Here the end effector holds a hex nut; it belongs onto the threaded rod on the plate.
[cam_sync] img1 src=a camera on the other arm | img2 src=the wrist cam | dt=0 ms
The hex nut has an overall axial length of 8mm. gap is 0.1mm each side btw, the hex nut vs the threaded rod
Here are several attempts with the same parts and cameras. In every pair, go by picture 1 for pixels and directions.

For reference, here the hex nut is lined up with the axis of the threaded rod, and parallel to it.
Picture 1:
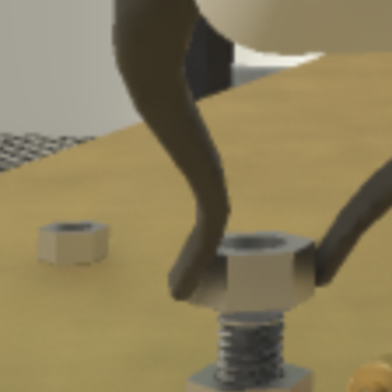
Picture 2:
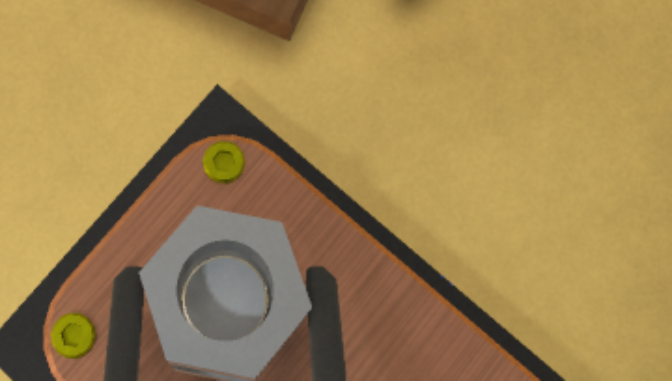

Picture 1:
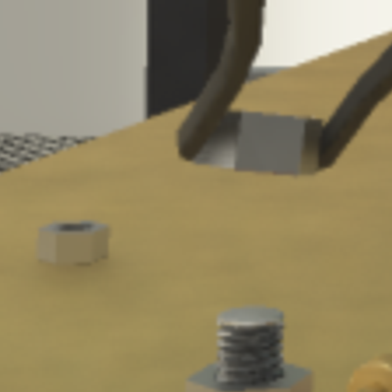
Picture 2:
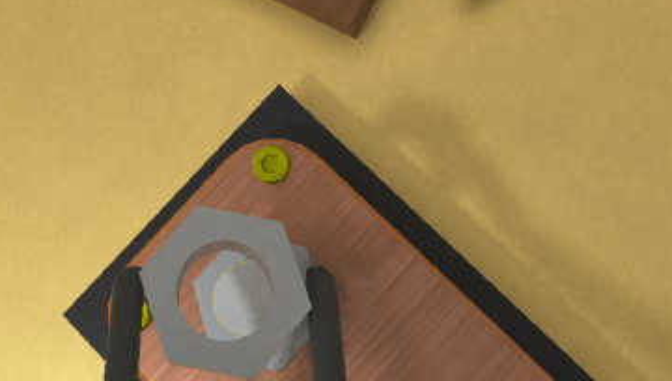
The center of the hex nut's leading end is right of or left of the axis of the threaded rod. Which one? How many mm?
0.0 mm
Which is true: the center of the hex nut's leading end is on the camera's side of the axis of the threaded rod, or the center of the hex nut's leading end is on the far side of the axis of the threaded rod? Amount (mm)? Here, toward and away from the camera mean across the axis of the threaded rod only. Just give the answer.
0.1 mm to the far side
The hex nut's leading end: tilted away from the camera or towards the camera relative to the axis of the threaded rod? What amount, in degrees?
8° towards
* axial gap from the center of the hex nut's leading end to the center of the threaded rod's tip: 21.2 mm

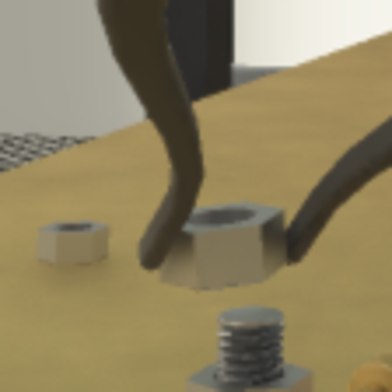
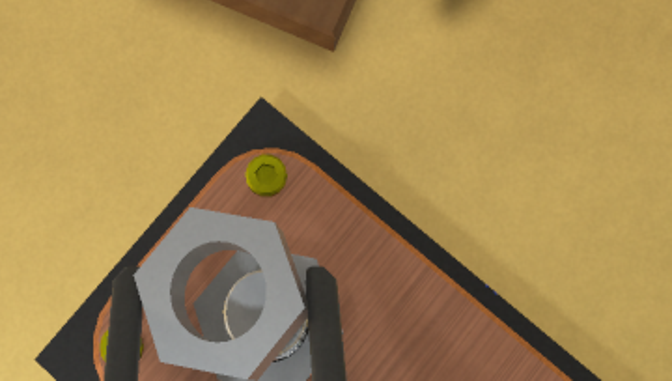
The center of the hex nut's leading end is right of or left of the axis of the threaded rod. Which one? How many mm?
4.0 mm left
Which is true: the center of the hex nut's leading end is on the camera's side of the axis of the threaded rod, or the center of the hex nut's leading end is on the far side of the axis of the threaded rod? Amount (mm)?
0.0 mm
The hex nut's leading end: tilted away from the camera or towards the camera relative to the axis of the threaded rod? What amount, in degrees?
2° away
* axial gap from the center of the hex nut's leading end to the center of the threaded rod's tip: 6.1 mm

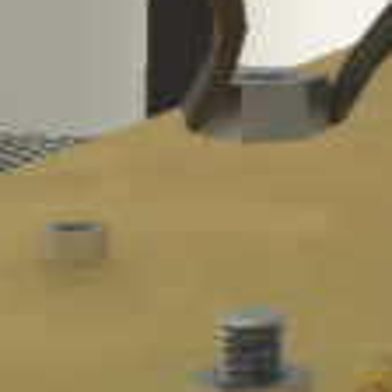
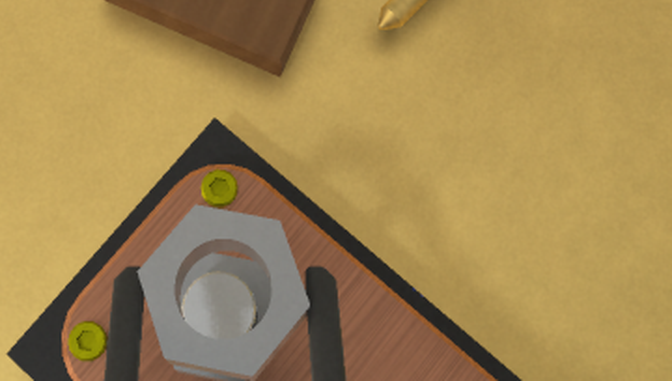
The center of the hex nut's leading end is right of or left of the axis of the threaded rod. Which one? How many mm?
1.5 mm right
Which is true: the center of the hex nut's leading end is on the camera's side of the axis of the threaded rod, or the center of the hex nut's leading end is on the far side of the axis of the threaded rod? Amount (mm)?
0.6 mm to the camera's side
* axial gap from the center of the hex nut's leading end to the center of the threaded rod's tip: 26.6 mm

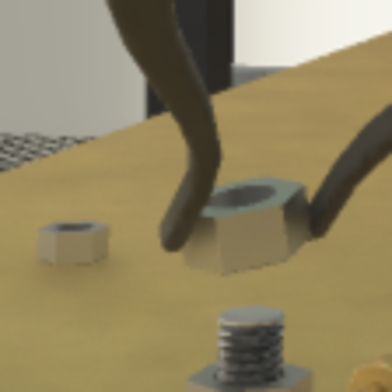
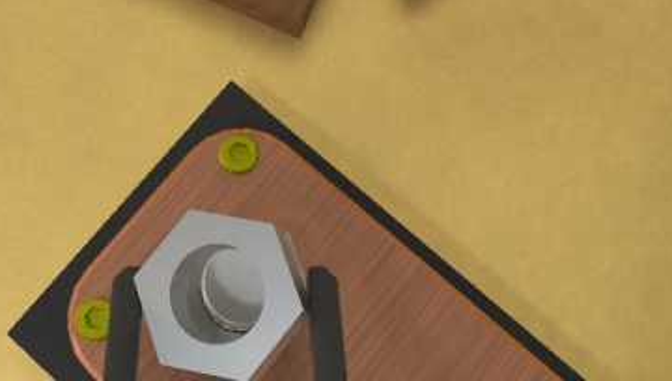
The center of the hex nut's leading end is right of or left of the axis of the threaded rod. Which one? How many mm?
0.5 mm left
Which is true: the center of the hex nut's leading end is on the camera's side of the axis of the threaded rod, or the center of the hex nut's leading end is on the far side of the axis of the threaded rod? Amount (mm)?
2.7 mm to the camera's side
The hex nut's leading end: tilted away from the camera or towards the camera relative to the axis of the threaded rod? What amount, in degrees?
6° away
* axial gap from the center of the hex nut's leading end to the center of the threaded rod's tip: 9.7 mm
